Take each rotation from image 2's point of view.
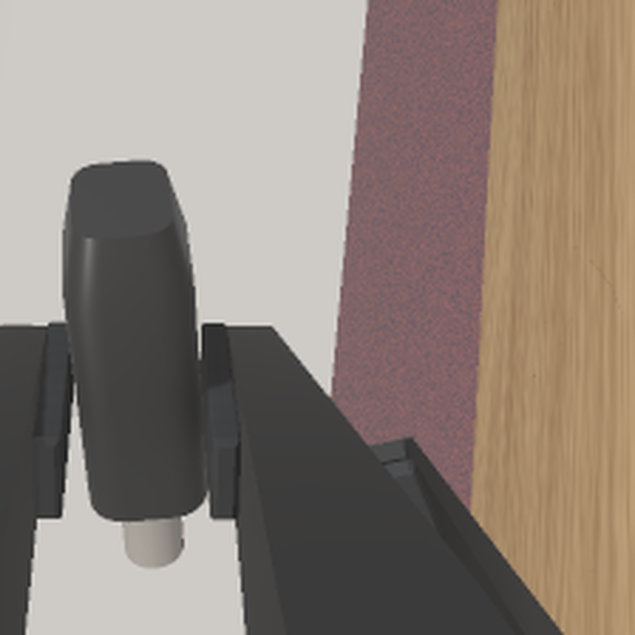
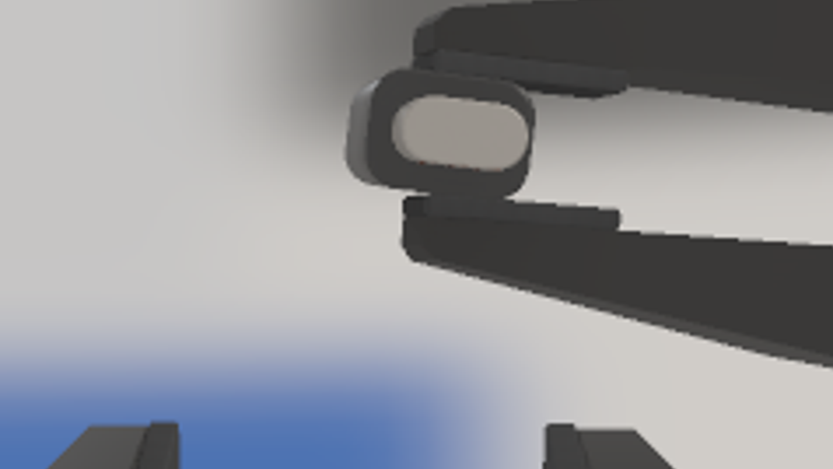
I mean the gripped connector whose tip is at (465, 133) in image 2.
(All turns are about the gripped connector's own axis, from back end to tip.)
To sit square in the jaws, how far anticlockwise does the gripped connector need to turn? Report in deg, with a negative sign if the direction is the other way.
+3
